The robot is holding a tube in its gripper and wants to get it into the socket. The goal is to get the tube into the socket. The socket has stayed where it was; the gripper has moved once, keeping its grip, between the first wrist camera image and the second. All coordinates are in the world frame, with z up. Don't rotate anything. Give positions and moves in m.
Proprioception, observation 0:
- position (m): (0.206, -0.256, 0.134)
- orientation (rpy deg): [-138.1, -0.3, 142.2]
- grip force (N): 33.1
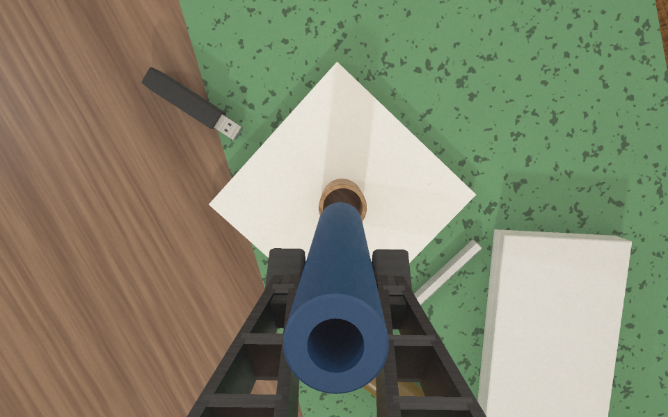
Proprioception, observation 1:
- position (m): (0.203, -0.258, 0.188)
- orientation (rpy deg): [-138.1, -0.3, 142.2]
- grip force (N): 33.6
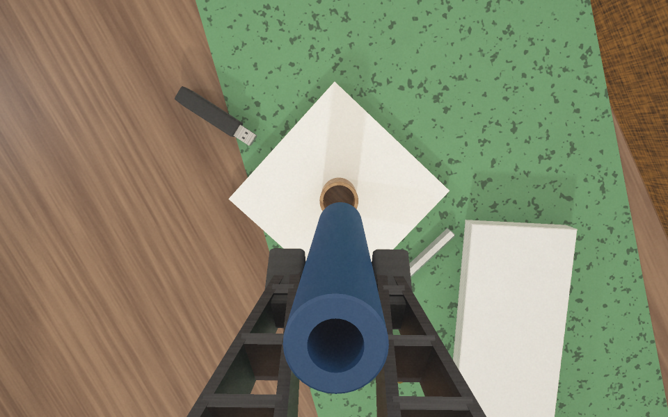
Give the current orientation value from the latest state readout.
[-138.1, -0.3, 142.2]
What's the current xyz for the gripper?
(0.203, -0.258, 0.188)
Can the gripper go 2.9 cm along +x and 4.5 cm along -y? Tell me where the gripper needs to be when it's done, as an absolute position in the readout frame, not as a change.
(0.232, -0.303, 0.188)
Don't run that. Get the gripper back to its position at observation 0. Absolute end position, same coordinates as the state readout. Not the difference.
(0.206, -0.256, 0.134)
